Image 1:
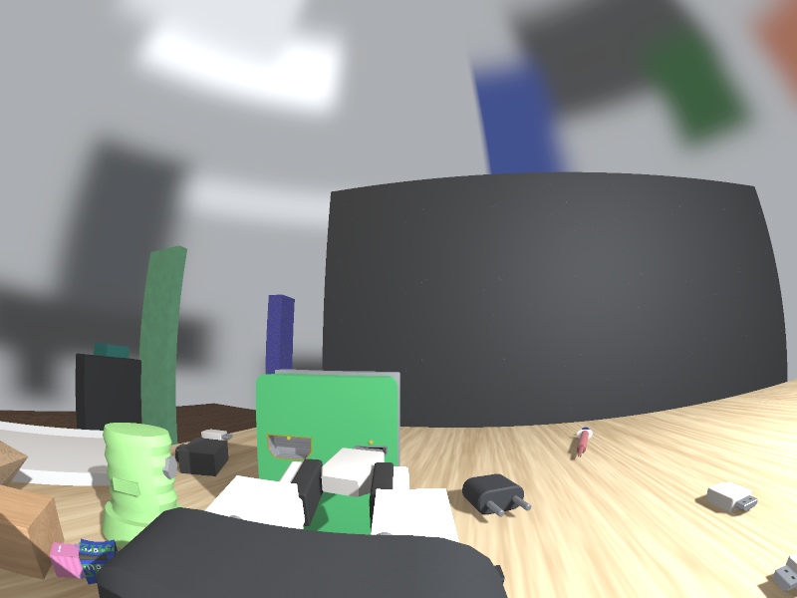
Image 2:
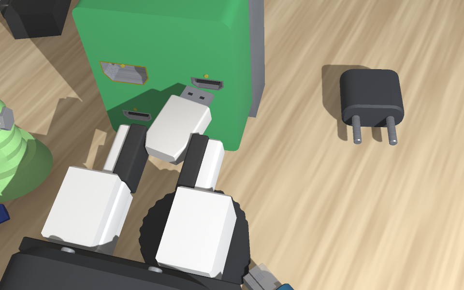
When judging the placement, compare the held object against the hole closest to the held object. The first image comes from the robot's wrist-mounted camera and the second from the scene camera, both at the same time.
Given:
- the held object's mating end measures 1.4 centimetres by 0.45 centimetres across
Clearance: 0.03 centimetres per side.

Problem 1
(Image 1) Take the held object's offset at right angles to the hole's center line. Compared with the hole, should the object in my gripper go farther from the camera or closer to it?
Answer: It should go farther from the camera.
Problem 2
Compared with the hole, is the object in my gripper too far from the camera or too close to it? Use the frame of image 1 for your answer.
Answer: It's too close to the camera.
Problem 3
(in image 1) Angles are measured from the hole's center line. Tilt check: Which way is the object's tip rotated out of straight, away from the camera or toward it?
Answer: The tip is rotated 10° toward the camera.
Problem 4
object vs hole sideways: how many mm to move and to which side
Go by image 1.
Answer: 1.2 mm, right
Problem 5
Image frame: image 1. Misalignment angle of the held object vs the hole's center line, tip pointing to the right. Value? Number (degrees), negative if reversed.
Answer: 11
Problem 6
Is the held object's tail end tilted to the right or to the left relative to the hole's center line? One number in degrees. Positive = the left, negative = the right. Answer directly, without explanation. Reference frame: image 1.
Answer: 11
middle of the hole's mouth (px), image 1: (371, 452)
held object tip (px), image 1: (368, 452)
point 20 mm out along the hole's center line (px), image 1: (368, 463)
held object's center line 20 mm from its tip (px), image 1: (355, 468)
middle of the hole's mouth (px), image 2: (207, 84)
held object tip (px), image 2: (201, 92)
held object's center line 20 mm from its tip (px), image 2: (180, 124)
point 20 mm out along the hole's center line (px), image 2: (196, 114)
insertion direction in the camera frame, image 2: [0.23, -0.76, 0.61]
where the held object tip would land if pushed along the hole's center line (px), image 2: (205, 80)
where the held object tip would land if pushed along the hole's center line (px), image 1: (369, 448)
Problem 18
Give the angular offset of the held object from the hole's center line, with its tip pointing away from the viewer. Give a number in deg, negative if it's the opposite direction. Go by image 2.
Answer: -11
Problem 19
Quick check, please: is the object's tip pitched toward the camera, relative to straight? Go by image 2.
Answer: Yes
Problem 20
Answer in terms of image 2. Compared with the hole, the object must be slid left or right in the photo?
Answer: Right
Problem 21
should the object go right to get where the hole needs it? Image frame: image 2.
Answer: yes
